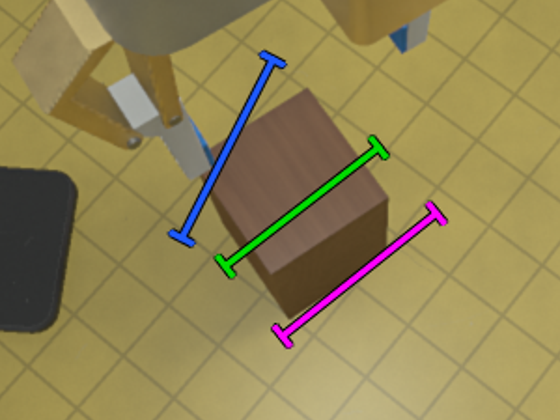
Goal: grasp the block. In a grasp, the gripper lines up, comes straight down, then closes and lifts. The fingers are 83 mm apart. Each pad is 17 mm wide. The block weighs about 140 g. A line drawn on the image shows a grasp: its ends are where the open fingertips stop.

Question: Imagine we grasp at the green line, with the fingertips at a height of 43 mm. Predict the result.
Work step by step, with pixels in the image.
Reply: Open fingertips: [225, 266] and [378, 147]
Way in: clear.
The fingers overlap it by 36 mm from their tips.
Width at the pads: 55 mm
Once gripped, the pads press on it head-on.
Weight: about 140 g
Center of mass: [297, 211], 1 mm horizontally from the middle of where it's gripped
The pads can hold that.
Answer: It's held firmly, and lifts cleanly.
